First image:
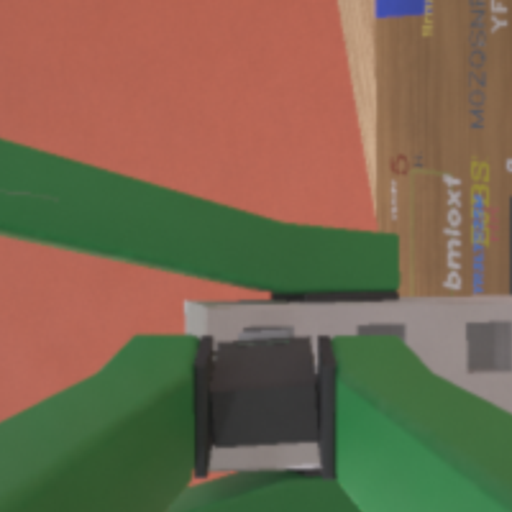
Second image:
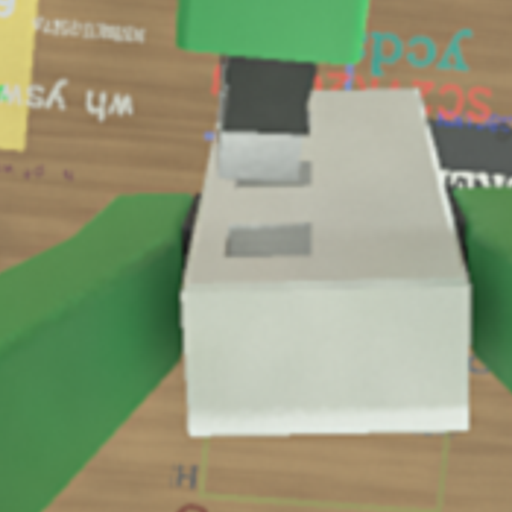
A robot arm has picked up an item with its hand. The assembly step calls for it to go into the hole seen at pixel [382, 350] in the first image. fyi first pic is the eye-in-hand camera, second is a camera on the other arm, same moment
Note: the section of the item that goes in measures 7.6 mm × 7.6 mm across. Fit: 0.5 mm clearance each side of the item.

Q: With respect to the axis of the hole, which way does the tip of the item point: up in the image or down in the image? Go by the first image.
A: Up

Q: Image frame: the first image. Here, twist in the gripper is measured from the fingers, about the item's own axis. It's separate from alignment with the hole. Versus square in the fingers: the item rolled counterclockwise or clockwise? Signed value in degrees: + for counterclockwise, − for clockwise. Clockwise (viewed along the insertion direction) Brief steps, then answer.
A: Across its tip, its midline runs from [240, 355] to [289, 352]
Square in the fingers, that would run from [240, 354] to [289, 354]
So it's rolled about 4° counterclockwise
So: 4

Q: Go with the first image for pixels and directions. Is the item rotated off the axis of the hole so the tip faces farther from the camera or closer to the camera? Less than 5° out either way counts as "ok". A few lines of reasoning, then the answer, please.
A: Tip at [265, 354]
30 mm back along its center line: [265, 403]
If it were straight, that would be at [323, 374]
The difference has a component of 45.9 px closer to the camera
At about 7.32 px/mm, that's 45.9 / 7.32 = 6.3 mm
Its tail end leans asin(6.3 / 30) = 12° that way, so its tip points farther from the camera
So: Farther

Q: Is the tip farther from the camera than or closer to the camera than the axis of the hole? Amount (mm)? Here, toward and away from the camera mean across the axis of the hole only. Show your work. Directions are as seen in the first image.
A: The first image: tip at [265, 354], hole at [382, 350]
The second image: tip at [256, 158], hole at [273, 173]
Let g be the gap along the axis, d the offset away from the first image's camera, and s the offset downward in the first image
s ≈ 5.8 mm
In the first image it looks -17.3 mm out along the axis: 0.36 g + 0.93 d - 0.04 s = -17.3
In the second image it looks 1.5 mm out along the axis: 0.94 g + 0.33 d - 0.11 s = 1.5
Solving: g = 10.1 mm, d = -22.3 mm
So: 22.3 mm closer

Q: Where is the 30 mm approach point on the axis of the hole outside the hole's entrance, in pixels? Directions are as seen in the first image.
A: [455, 368]

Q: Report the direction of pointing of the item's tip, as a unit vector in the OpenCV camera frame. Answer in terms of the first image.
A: [0.05, -0.13, 0.99]

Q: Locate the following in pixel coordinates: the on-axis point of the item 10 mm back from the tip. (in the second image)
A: [264, 71]

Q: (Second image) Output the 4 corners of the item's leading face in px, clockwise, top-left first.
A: [216, 135], [292, 138], [297, 183], [217, 180]

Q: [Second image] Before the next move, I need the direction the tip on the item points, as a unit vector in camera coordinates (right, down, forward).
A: [-0.10, 0.84, 0.54]

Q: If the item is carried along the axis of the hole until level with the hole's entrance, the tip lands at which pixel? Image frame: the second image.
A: [259, 253]

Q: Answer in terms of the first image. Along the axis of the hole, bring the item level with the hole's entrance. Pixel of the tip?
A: [249, 348]

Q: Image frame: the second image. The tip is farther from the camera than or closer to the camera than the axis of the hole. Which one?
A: Closer

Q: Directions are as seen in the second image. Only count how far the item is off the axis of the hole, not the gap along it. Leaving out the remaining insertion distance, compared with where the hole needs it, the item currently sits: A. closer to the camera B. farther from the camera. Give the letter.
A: A
